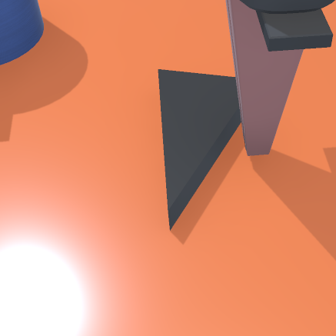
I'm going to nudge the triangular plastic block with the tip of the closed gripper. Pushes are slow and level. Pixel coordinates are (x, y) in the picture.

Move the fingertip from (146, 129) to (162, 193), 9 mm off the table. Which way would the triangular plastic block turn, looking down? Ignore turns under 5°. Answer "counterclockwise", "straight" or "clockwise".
straight
